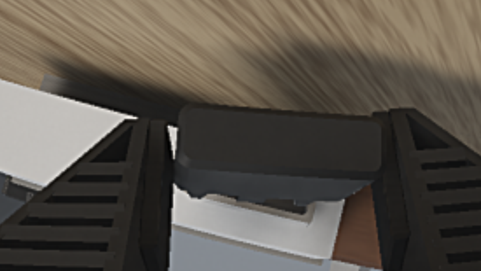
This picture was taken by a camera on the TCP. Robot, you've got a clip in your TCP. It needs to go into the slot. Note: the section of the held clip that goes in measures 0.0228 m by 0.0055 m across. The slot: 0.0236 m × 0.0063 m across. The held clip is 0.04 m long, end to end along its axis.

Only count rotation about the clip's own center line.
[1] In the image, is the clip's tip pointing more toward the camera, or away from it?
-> Away
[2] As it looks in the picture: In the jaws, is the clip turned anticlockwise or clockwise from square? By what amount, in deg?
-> 5.0° clockwise
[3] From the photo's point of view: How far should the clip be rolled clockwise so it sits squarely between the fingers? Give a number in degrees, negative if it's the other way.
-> -5.0
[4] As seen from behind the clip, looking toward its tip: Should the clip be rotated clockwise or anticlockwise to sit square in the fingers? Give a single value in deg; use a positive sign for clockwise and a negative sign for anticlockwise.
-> -5.0
